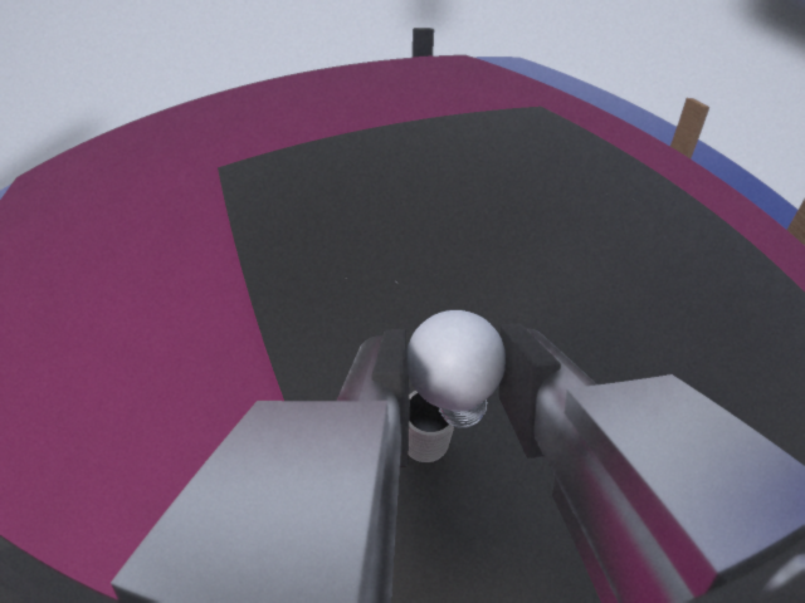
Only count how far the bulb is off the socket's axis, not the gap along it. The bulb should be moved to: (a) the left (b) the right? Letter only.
a
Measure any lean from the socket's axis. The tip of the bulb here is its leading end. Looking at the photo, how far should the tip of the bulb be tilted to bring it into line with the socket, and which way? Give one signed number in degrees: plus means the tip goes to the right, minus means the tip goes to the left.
-10°
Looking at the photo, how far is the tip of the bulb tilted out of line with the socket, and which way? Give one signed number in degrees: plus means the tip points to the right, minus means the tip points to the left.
10°
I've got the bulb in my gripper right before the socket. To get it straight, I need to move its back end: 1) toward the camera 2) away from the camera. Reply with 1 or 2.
2
